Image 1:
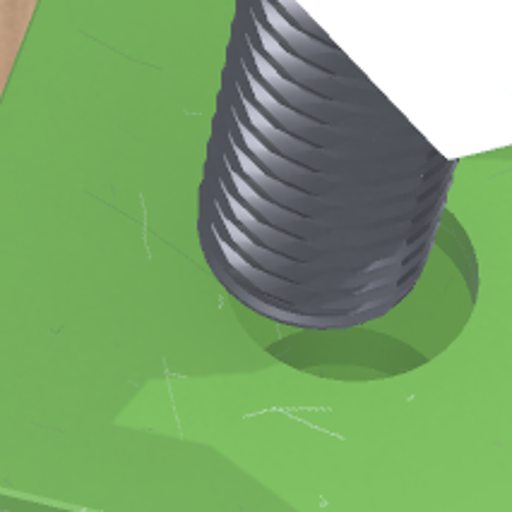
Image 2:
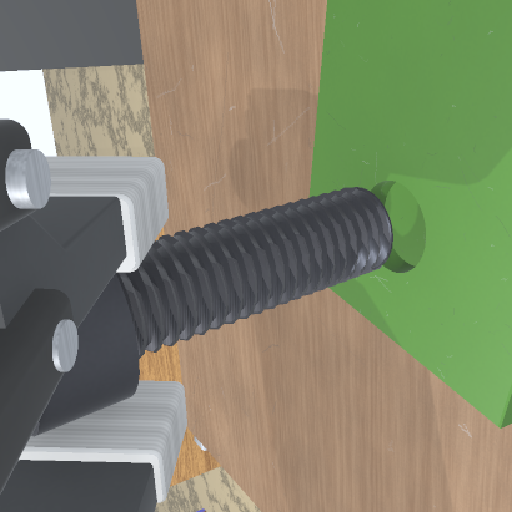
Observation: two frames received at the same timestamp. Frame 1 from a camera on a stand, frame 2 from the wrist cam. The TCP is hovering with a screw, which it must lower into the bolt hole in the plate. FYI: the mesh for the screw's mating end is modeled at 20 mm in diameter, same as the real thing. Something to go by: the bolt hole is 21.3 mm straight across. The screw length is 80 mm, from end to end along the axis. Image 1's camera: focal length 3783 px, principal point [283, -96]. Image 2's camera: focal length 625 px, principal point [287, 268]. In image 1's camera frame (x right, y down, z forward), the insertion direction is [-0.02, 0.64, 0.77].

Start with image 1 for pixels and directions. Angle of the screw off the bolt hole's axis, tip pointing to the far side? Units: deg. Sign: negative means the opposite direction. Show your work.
If it were straight, the screw would be seen about 35° from end-on
It's seen about 33° from end-on
Its rear end leans 35 - 33 = 2° to the near side, so its tip points to the far side
Answer: 2

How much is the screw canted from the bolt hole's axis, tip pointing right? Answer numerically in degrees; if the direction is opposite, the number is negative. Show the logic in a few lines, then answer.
Tip at [312, 233]
20 mm back along its center line: [345, 96]
If it were straight, that would be at [319, 88]
The difference has a component of 26.5 px right
At about 12.79 px/mm, that's 26.5 / 12.79 = 2.1 mm
Its rear end leans asin(2.1 / 20) = 6° that way, so its tip points left
Answer: -6
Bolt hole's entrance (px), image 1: [352, 273]
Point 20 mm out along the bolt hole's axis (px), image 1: [361, 132]
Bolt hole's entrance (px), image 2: [392, 227]
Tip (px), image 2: [363, 228]
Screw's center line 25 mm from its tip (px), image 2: [275, 256]
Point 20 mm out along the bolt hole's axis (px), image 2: [320, 244]
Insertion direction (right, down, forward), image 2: [0.85, -0.21, 0.49]
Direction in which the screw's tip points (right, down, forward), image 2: [0.79, -0.26, 0.56]
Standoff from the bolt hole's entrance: 5.6 mm
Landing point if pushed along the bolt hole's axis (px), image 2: [382, 223]
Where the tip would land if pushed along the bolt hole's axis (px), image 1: [310, 271]
